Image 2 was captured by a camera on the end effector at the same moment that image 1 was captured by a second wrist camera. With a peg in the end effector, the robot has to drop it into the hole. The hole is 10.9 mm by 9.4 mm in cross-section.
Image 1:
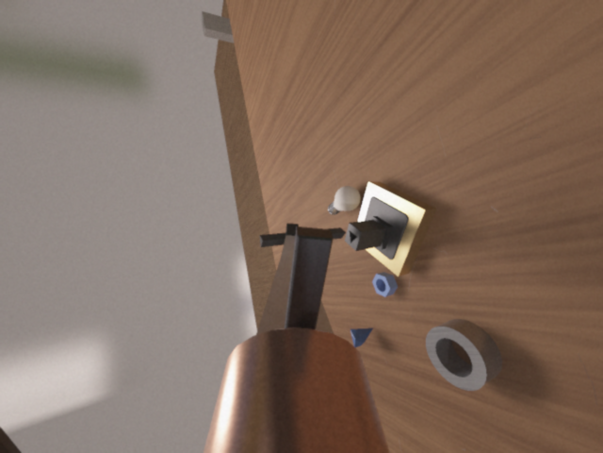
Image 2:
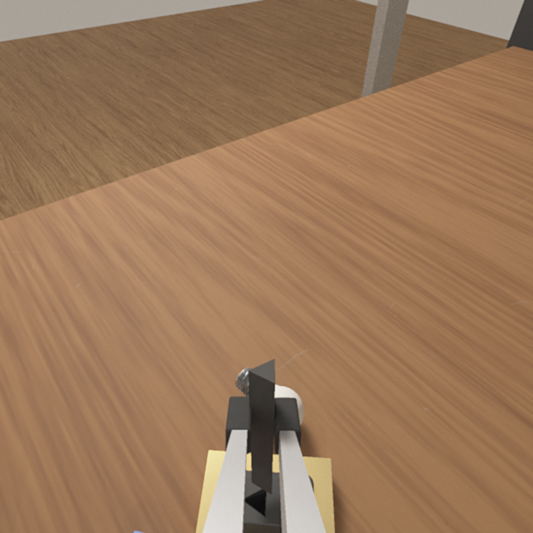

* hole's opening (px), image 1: [352, 236]
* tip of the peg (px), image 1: [342, 232]
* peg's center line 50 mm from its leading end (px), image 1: [284, 238]
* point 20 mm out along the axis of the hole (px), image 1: [332, 240]
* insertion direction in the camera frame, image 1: [0.88, -0.11, 0.46]
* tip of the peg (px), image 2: [265, 482]
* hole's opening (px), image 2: [258, 500]
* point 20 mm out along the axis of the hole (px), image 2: [258, 481]
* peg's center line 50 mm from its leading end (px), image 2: [265, 406]
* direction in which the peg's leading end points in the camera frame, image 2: [-0.01, 0.79, 0.61]
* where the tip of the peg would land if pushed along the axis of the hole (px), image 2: [264, 489]
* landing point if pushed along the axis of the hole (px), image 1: [349, 231]

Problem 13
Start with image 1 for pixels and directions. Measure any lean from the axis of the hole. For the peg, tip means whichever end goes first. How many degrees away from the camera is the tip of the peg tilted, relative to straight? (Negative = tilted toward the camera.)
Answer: -5°

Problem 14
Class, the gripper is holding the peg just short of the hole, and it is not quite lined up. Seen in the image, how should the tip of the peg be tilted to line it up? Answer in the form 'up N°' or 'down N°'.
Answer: up 2°

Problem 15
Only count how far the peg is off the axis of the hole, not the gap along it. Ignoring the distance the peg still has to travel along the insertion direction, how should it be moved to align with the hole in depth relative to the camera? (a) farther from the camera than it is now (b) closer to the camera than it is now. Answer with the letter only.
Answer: b

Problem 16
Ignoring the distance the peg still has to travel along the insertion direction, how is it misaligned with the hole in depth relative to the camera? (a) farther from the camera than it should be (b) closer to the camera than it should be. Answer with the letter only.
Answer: a

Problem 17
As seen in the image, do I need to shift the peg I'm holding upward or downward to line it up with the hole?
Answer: downward

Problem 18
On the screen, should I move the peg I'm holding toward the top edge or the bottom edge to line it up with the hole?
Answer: bottom

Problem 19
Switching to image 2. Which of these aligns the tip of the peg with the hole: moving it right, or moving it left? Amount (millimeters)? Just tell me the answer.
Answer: left, 2.5 mm

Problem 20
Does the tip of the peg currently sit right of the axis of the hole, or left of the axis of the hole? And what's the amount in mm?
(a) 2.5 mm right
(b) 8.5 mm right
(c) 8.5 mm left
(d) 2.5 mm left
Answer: a

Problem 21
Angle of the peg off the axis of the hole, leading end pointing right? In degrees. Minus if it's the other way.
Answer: +1

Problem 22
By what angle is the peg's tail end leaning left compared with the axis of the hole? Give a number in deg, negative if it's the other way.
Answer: +1
